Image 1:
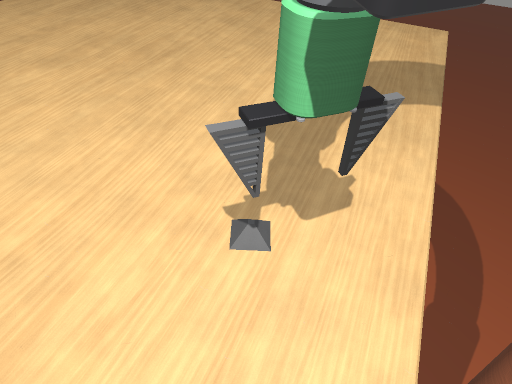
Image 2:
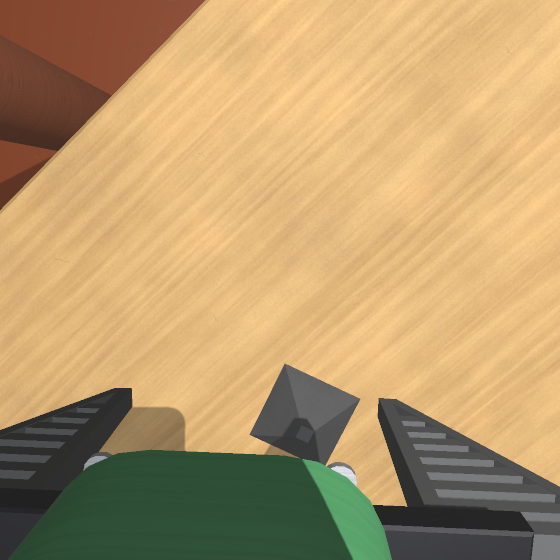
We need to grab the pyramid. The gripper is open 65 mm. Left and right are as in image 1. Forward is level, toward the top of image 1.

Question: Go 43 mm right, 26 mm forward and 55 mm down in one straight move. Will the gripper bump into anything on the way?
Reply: No
